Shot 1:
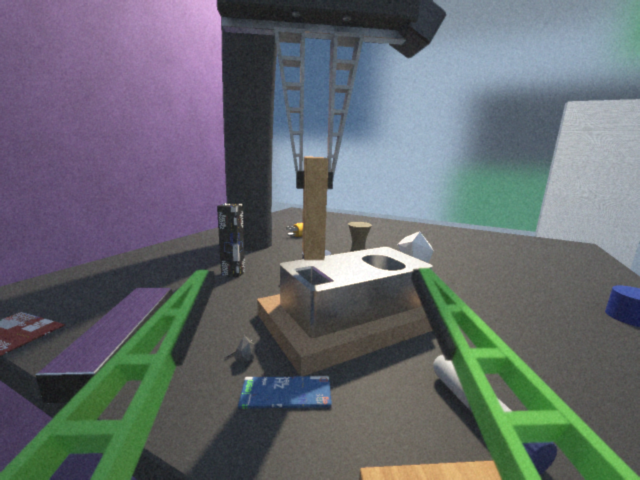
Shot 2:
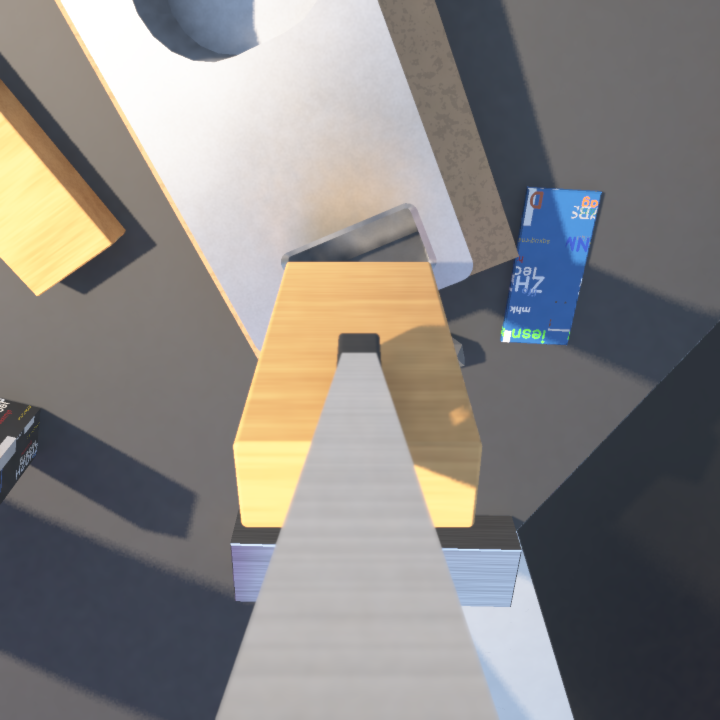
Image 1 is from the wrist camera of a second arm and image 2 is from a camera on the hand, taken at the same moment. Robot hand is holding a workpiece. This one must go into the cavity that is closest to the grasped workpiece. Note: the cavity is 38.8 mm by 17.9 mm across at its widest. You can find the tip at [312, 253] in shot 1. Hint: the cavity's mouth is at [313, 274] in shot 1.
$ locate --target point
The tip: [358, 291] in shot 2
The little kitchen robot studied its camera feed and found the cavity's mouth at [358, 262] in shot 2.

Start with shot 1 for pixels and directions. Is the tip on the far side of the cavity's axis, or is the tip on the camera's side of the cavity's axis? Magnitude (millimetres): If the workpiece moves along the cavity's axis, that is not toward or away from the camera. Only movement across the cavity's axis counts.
0.2 mm to the camera's side
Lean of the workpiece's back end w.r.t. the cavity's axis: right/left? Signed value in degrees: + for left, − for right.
0
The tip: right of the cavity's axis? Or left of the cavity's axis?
Left
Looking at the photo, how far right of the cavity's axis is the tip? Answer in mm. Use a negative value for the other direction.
-1.1
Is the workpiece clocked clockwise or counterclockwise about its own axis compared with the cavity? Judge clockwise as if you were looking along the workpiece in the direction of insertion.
Clockwise
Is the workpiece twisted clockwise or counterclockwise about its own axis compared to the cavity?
Clockwise
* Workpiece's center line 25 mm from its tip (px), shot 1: [313, 225]
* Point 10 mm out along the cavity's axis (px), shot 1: [313, 264]
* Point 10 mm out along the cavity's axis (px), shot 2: [358, 274]
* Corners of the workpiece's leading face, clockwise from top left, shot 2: [288, 263], [429, 263], [426, 318], [291, 318]
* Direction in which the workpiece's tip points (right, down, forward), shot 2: [0.00, -0.47, 0.88]
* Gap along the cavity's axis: 20.4 mm
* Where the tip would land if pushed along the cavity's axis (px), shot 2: [358, 265]
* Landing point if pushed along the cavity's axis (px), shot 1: [312, 274]
